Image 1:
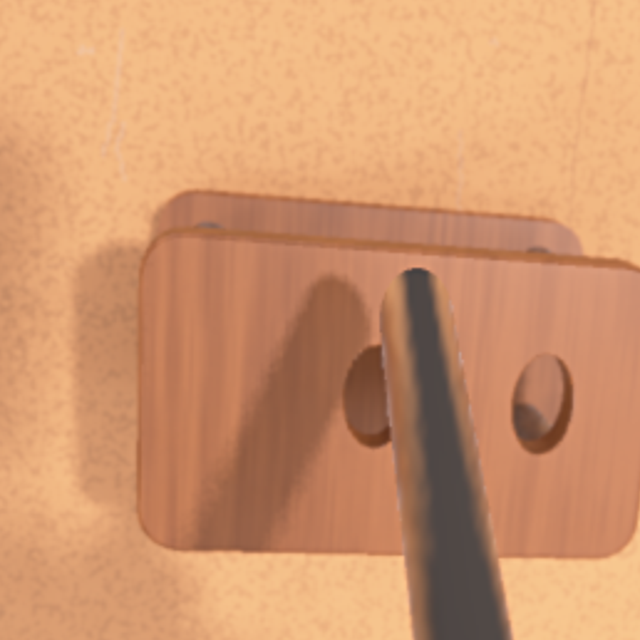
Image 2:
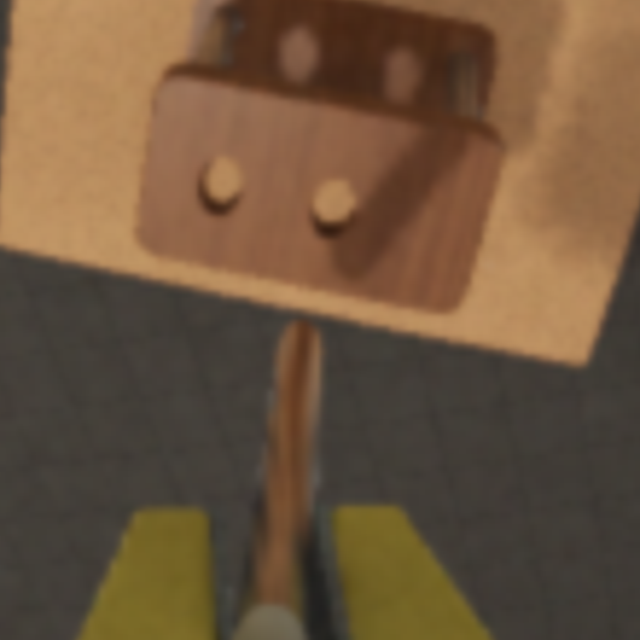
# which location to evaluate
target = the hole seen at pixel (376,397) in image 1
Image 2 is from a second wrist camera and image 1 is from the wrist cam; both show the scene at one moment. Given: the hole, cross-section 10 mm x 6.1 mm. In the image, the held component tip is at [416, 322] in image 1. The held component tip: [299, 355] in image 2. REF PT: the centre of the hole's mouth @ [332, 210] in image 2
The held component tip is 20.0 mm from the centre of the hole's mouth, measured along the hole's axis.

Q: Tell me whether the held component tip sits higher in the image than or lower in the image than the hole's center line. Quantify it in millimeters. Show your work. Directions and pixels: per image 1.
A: Leading end at [416, 322], hole at [376, 397]
Gap along the axis ≈ 20.0 mm
Pushed straight in, it lands at [390, 281]
Its miss has a component of 115.5 px toward the top of the picture
Scale that way ≈ 10.58 px/mm
Offset = 115.5 / 10.58 = 10.9 mm
Final answer: Higher, 10.9 mm
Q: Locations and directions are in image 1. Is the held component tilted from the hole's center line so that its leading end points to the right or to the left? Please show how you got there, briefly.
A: Leading end at [416, 322]
30 mm back along its center line: [453, 576]
If it were straight, that would be at [479, 419]
The difference has a component of 24.6 px to the left
At about 16.45 px/mm, that's 24.6 / 16.45 = 1.5 mm
Its rear end leans asin(1.5 / 30) = 3° that way, so its leading end points to the right
Final answer: Right
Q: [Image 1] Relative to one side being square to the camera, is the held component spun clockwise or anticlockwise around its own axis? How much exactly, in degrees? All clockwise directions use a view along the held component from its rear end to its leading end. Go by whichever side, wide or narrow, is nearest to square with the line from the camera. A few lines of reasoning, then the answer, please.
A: Across its leading end, its midline runs from [379, 323] to [453, 321]
Square to the camera, that would run from [380, 327] to [453, 317]
So it's rolled about 7° clockwise
Final answer: Clockwise, 7°
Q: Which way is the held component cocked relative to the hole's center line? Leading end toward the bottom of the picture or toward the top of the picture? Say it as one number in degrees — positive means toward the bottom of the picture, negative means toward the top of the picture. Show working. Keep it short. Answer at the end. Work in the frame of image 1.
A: Leading end at [416, 322]
30 mm back along its center line: [453, 576]
If it were straight, that would be at [479, 419]
The difference has a component of 165.4 px toward the bottom of the picture
At about 15.72 px/mm, that's 165.4 / 15.72 = 10.5 mm
Its rear end leans asin(10.5 / 30) = 20° that way, so its leading end points toward the top of the picture
Final answer: -20
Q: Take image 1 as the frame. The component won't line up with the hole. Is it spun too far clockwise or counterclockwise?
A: It's spun 6° too far counterclockwise.
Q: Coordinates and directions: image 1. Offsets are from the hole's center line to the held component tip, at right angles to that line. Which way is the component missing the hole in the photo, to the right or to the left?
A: It's missing it to the right.
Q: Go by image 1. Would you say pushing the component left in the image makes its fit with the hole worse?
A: No
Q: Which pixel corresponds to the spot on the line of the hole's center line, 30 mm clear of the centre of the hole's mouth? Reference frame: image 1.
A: [414, 494]
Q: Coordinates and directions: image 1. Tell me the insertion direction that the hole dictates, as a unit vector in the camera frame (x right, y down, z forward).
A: [-0.22, -0.32, 0.92]
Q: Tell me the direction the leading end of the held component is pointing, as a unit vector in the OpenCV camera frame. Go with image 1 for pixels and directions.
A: [-0.16, -0.63, 0.76]
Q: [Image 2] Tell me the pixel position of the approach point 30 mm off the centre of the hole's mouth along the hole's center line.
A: [311, 333]
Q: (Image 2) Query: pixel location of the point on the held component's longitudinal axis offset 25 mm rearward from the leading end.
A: [293, 414]
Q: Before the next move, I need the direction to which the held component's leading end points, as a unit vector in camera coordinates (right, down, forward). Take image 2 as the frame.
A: [0.15, -0.11, 0.98]
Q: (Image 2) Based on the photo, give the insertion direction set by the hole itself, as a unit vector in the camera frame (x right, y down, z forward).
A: [0.21, -0.45, 0.87]
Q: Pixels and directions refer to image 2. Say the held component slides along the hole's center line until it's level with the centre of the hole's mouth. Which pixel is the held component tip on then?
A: [314, 273]
